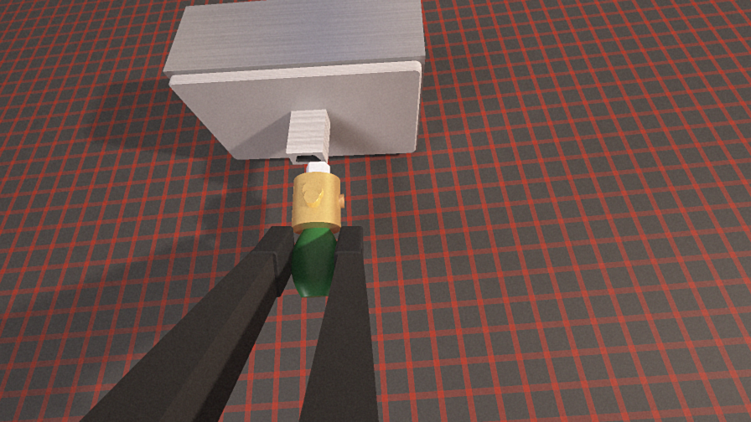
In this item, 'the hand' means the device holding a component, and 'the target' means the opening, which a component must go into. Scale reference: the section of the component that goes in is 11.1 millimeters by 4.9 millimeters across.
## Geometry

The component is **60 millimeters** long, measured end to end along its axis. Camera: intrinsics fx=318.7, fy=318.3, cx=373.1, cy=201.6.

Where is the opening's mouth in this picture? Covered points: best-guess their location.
[307, 158]
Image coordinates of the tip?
[317, 164]
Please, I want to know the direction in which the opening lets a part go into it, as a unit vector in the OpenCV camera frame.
[0.00, -0.92, 0.40]
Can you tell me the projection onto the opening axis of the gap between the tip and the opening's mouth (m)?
0.0018 m
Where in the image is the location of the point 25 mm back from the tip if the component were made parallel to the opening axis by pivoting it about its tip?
[313, 213]
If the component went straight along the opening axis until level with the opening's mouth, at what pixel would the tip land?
[317, 161]
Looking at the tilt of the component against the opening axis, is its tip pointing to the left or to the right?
left
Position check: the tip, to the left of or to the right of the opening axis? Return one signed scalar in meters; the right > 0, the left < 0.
0.0049
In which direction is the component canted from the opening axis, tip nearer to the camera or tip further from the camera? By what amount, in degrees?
further, 1°
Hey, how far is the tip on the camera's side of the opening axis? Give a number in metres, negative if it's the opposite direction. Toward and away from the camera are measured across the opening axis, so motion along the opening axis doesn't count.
-0.0012
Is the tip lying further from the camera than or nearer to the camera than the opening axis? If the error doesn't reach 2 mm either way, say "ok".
ok
